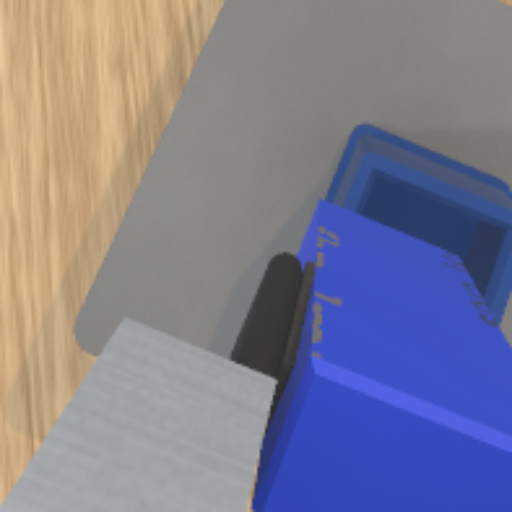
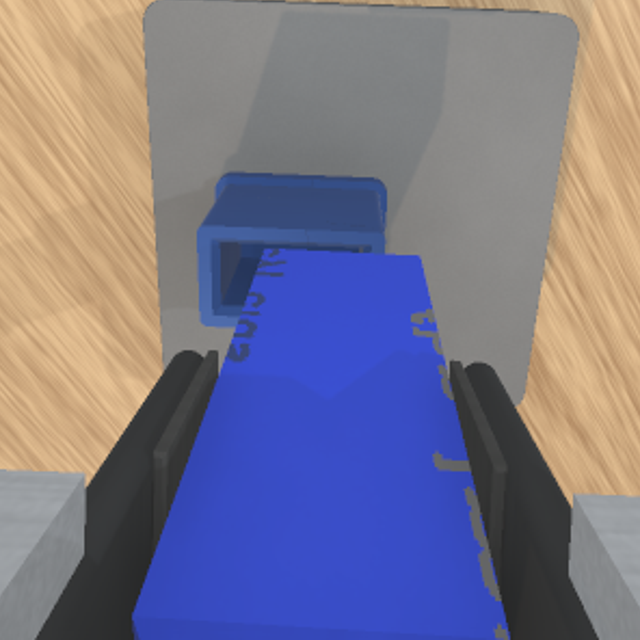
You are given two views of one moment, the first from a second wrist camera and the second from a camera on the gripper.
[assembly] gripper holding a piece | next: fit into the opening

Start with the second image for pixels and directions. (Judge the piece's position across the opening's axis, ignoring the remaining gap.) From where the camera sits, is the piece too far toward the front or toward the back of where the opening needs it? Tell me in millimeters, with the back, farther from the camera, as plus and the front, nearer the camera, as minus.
-5.9 mm
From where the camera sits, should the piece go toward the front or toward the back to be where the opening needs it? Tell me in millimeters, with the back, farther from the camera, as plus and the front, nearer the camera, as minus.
+5.9 mm
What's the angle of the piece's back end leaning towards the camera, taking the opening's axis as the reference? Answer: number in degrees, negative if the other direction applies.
0
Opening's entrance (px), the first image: (429, 241)
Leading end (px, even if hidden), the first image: (375, 262)
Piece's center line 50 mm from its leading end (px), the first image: (408, 432)
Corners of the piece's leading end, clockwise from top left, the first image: (322, 204), (451, 257), (428, 321), (296, 268)
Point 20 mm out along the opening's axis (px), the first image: (446, 280)
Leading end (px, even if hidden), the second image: (341, 282)
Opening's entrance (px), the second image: (290, 281)
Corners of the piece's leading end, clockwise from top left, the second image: (270, 250), (414, 257), (409, 313), (270, 306)
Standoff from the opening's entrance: 0.0081 m
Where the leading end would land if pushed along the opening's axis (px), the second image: (341, 260)
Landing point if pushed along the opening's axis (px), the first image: (372, 247)
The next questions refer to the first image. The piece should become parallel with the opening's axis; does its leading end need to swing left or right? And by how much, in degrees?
Right, 1°
